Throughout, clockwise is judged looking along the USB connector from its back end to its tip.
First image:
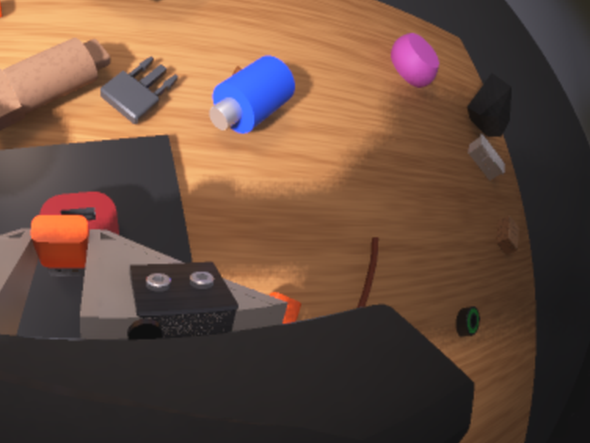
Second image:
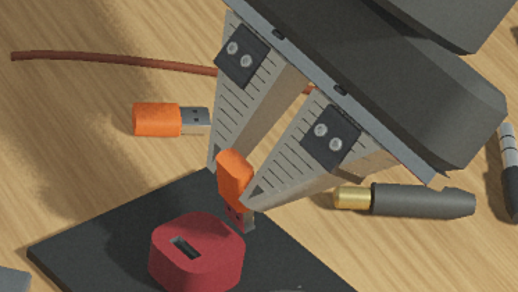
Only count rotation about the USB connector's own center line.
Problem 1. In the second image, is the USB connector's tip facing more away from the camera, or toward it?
Away
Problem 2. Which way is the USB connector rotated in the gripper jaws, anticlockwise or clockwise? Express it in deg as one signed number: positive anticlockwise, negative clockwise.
0
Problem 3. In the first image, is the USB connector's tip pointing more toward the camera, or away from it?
Away
